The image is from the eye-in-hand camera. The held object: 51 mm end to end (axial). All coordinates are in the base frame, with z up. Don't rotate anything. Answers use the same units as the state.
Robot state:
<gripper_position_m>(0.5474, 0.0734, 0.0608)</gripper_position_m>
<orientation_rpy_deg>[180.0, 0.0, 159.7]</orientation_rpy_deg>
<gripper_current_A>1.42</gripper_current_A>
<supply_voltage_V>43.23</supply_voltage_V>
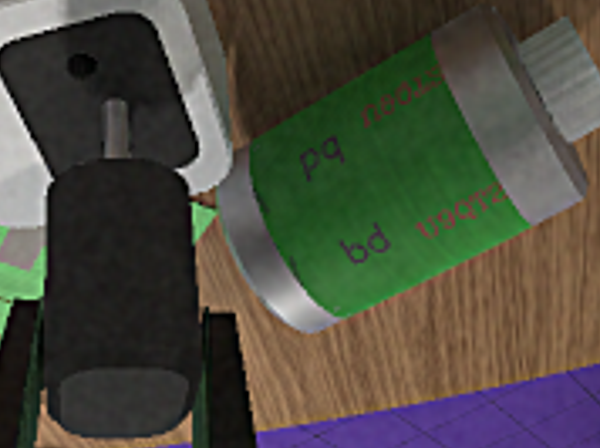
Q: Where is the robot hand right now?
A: (0.5474, 0.0734, 0.0608)

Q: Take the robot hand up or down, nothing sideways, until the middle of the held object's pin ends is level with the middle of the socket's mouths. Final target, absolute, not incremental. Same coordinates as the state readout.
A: (0.5474, 0.0734, 0.0573)

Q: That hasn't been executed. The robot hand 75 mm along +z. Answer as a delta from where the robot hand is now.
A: (0.0000, 0.0000, 0.0750)
